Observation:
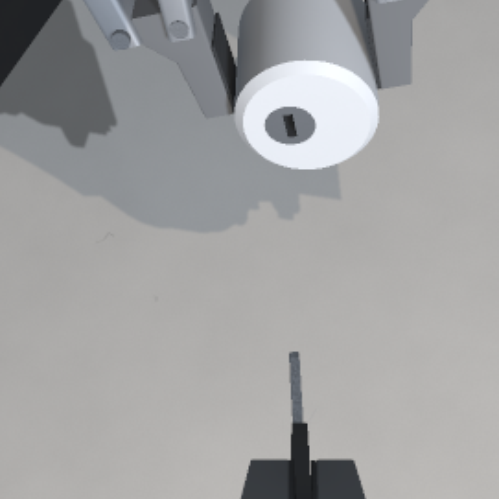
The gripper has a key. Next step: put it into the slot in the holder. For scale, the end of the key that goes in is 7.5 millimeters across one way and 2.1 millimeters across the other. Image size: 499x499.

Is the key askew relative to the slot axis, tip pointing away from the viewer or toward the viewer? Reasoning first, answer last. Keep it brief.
If it were straight, the key would be seen about 61° from end-on
It's seen about 59° from end-on
Its tail end leans 61 - 59 = 2° toward the viewer, so its tip points away from the viewer
Answer: away
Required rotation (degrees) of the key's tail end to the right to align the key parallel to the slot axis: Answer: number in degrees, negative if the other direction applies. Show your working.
Tip at (293, 354)
30 mm back along its center line: (300, 476)
If it were straight, that would be at (293, 477)
The difference has a component of 7.1 px to the right
At about 4.7 px/mm, that's 7.1 / 4.7 = 1.5 mm
Its tail end leans asin(1.5 / 30) = 3° that way, so its tip points to the left
Answer: -3
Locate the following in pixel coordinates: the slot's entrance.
(290, 125)
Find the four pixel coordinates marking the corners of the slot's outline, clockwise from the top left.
(282, 115), (292, 114), (297, 136), (287, 137)
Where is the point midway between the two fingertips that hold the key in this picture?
(301, 487)
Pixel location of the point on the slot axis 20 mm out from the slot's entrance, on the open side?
(289, 185)
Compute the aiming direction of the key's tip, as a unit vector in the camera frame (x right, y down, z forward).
[-0.06, -0.89, 0.46]
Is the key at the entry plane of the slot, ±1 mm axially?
no
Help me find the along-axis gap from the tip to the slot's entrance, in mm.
68.0 mm
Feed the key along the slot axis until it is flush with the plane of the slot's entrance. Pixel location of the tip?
(294, 130)
